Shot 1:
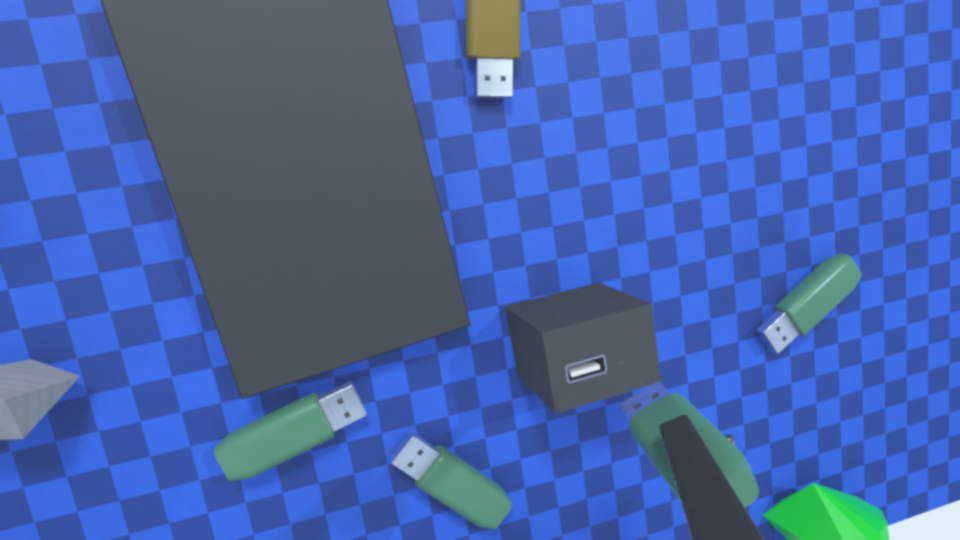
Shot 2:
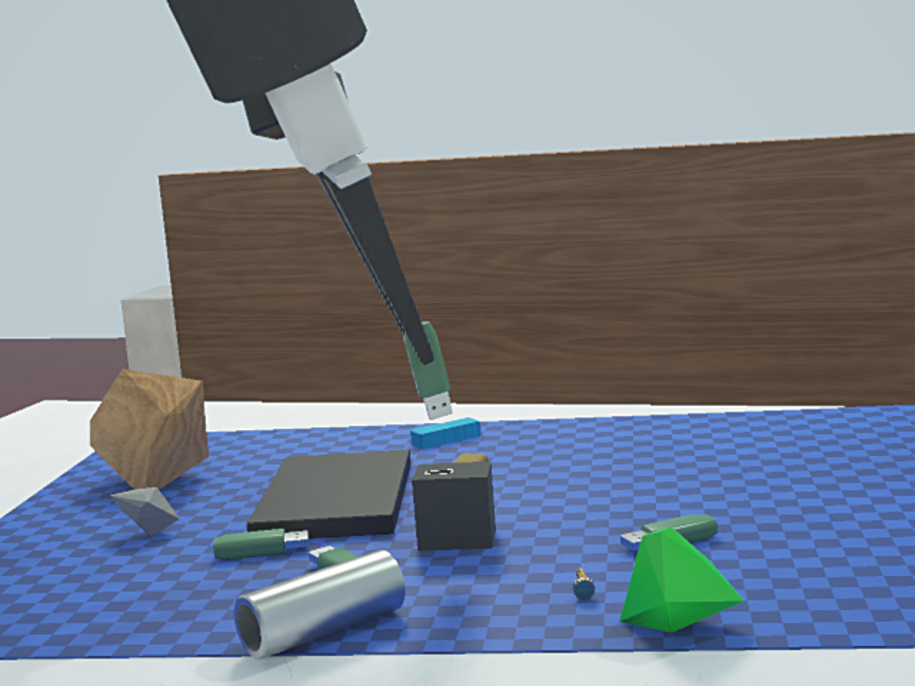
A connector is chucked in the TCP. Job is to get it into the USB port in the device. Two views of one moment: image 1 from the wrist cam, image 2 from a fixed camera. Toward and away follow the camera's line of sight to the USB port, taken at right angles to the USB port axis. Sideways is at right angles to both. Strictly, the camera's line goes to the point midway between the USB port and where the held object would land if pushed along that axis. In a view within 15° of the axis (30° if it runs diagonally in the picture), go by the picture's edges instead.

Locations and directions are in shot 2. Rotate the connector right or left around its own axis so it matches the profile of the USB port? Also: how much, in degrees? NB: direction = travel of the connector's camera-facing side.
Left, 20°
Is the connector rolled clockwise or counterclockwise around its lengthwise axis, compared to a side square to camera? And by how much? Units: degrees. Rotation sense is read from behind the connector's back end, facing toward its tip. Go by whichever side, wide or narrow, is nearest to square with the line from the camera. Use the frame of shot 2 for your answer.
Can't tell exactly from this view: probably between 1° clockwise and 27° counterclockwise. I'd look again from closer, or from another side.
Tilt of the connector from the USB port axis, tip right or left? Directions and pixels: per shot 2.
Right
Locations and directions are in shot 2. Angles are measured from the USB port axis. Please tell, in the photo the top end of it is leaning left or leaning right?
left
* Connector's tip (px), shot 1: (642, 398)
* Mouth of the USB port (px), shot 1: (586, 369)
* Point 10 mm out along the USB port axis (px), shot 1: (601, 379)
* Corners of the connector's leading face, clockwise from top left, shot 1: (619, 403), (658, 380), (665, 394), (626, 416)
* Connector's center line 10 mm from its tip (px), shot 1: (656, 415)
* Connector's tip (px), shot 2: (441, 416)
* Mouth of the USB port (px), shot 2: (439, 472)
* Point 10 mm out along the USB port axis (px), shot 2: (437, 452)
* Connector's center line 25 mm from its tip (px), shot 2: (428, 368)
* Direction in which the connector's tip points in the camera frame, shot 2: [0.25, 0.95, 0.17]
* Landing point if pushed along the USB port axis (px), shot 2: (445, 471)
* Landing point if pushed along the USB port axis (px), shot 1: (595, 366)
